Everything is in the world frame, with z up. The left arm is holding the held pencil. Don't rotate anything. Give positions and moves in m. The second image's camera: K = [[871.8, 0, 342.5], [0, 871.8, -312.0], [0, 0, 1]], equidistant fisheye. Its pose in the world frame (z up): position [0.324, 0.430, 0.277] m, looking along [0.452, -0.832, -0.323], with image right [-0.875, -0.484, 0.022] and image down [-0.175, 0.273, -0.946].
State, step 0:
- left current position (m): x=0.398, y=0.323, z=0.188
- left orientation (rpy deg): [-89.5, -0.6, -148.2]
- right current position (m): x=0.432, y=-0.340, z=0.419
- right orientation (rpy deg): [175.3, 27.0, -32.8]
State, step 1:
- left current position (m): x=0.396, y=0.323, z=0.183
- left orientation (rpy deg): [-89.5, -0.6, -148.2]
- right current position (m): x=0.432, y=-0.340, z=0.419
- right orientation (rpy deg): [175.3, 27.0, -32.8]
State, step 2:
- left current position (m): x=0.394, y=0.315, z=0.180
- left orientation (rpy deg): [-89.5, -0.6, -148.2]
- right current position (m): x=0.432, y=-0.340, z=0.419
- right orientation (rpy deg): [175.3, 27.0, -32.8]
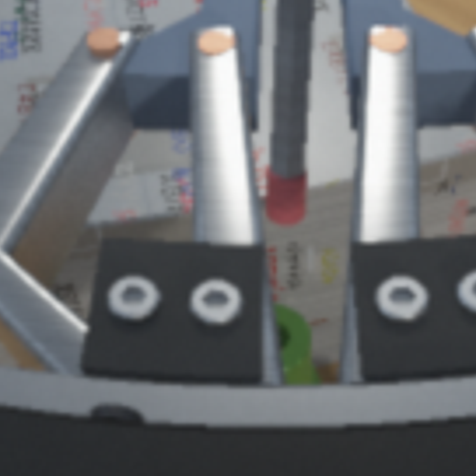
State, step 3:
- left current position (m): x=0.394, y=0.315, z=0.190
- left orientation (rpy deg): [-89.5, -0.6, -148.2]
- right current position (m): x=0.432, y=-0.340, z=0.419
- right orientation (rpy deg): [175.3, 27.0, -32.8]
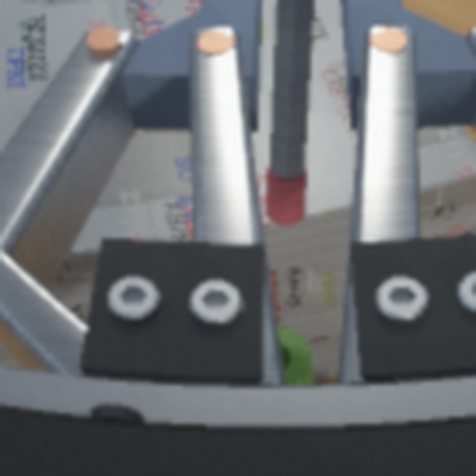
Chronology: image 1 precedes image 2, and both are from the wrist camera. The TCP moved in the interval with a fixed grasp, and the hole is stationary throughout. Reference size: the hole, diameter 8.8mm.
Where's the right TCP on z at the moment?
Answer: 0.419

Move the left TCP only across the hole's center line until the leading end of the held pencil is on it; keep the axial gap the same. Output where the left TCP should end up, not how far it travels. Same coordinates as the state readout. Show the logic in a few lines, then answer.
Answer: Now at x=0.394, y=0.315, z=0.190
Move by x=-0.007, y=0.019, z=0.000
x: 0.394 - 0.007 = 0.387
y: 0.315 + 0.019 = 0.334
z: 0.190 + 0.000 = 0.190
Answer: x=0.387, y=0.334, z=0.190
